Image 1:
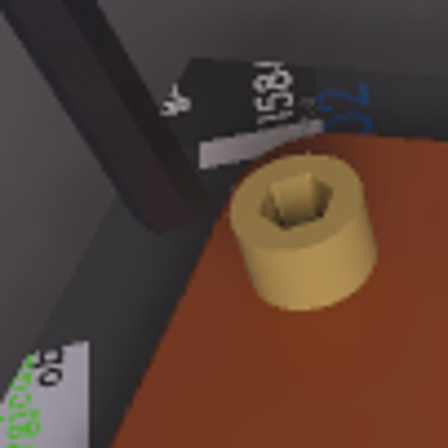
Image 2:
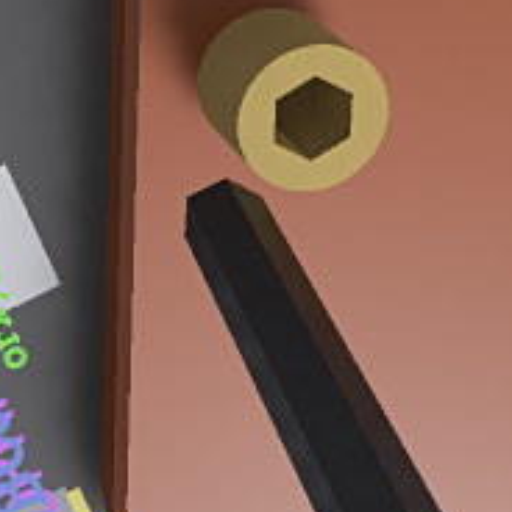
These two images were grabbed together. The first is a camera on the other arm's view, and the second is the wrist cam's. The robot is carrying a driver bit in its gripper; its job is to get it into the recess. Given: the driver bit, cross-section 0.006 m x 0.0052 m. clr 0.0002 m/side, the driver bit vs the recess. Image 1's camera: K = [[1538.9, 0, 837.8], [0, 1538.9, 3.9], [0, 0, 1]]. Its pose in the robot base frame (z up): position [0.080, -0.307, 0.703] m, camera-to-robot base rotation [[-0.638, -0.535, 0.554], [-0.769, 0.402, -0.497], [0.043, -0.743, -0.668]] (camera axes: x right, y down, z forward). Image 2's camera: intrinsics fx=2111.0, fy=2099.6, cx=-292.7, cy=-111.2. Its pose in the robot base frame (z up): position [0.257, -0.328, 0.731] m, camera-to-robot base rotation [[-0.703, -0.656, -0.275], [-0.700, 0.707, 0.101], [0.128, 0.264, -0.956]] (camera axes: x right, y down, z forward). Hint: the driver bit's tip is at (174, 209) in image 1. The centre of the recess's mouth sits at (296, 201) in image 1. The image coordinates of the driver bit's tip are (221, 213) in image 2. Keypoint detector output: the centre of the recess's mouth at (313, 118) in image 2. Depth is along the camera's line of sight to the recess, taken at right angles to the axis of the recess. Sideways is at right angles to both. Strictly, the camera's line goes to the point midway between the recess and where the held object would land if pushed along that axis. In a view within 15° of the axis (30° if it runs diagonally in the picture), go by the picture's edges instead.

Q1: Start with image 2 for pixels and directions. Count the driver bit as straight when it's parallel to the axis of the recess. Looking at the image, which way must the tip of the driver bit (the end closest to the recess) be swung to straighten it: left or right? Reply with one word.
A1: left

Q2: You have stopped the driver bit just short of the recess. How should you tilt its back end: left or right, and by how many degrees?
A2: Right, 7.0°

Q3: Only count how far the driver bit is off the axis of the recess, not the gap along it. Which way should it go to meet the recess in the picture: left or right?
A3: Right

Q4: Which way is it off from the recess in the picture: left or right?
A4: Left

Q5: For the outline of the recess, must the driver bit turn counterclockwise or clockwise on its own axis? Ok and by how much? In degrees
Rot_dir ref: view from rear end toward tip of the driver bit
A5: Counterclockwise, 1.1 degrees
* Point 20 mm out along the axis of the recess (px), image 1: (247, 34)
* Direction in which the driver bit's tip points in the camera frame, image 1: [0.08, 0.72, 0.69]
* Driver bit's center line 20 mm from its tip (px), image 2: (300, 365)
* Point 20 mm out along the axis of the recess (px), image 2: (443, 237)
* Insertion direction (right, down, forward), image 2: [-0.13, -0.26, 0.96]
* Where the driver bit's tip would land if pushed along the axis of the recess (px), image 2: (202, 192)
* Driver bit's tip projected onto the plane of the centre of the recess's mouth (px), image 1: (184, 238)

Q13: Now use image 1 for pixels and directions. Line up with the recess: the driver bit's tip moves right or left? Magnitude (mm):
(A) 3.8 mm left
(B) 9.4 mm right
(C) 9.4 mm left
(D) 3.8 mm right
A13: B

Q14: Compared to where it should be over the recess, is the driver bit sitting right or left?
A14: left
